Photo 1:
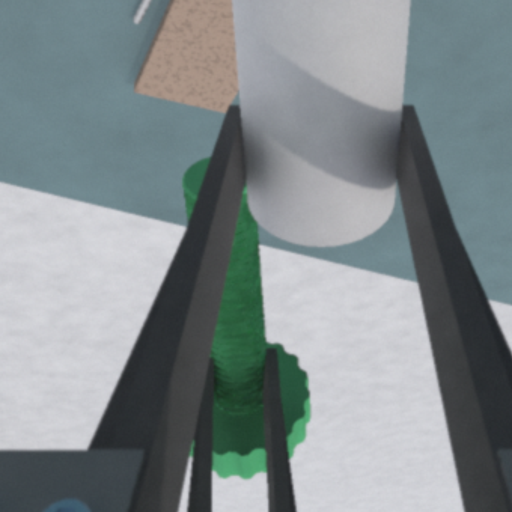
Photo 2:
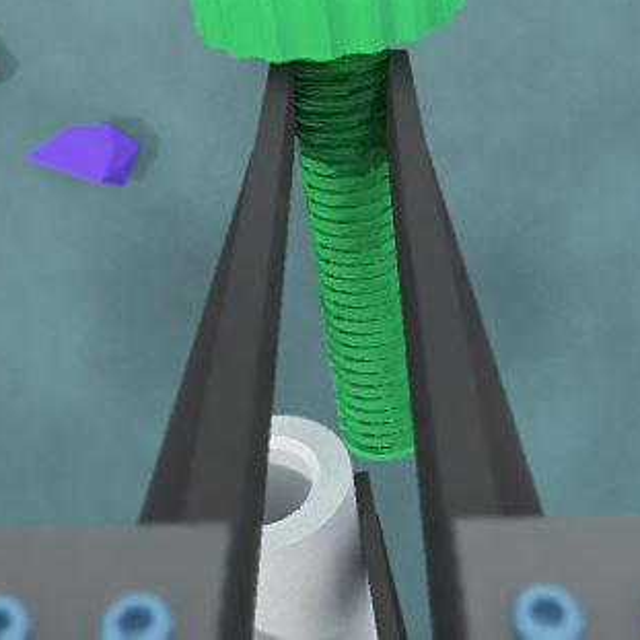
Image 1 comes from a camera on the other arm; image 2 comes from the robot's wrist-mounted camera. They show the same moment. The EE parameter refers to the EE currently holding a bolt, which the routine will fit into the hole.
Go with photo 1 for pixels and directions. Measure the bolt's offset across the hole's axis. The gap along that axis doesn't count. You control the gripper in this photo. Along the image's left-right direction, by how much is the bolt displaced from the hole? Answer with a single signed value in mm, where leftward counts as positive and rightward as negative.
+21.6 mm
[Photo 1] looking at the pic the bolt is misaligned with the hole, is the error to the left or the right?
to the left
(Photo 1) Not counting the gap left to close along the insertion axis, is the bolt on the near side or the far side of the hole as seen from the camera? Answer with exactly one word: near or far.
far
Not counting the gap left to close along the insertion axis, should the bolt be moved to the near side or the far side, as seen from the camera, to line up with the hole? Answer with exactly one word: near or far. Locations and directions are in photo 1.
near
